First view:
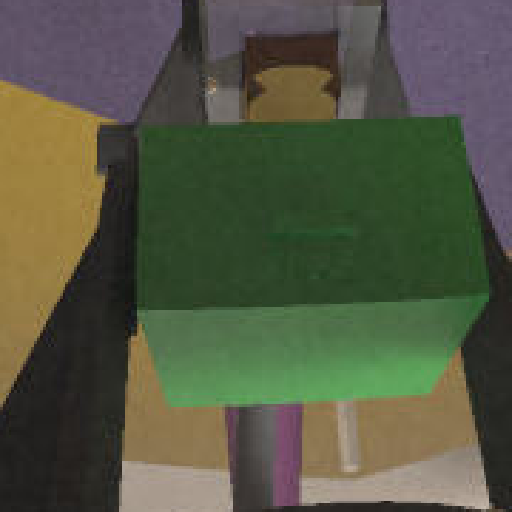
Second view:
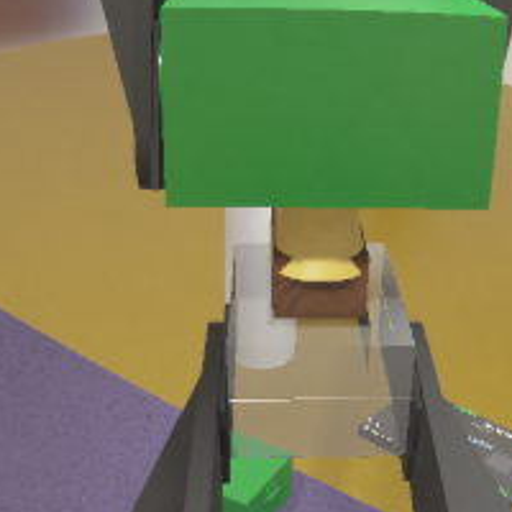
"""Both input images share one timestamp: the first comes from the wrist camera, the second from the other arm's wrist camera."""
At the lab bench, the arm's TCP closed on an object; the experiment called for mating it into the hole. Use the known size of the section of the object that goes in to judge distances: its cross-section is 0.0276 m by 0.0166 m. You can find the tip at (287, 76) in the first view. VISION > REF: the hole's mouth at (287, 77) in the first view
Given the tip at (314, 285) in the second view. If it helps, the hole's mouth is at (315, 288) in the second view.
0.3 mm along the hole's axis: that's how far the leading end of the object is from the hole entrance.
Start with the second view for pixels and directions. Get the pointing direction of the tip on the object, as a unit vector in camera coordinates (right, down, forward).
[-0.03, 0.92, 0.40]
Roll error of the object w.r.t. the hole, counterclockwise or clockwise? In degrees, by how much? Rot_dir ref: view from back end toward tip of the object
0.0 deg
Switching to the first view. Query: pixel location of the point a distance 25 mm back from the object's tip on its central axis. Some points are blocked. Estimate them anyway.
(295, 192)
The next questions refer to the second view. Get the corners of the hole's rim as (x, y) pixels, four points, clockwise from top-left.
(267, 256), (355, 256), (371, 326), (267, 326)
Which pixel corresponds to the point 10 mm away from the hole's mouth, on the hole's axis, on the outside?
(316, 240)
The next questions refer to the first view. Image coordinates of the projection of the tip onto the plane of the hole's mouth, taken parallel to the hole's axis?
(287, 75)
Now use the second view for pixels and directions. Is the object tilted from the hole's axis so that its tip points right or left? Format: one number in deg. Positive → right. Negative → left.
-0.5
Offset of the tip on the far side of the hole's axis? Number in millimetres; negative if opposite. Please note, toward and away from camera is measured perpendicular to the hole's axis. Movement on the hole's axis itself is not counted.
0.8
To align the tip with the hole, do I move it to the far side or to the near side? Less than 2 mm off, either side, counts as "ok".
ok
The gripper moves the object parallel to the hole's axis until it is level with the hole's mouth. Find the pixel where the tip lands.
(314, 286)
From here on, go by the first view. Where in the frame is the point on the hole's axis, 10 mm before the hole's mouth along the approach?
(289, 121)
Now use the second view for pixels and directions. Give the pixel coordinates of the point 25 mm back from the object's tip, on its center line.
(319, 161)
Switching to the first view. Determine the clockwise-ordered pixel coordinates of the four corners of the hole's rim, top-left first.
(239, 32), (340, 30), (329, 117), (240, 119)
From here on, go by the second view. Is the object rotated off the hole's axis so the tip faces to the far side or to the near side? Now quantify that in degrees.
0.2 deg to the far side
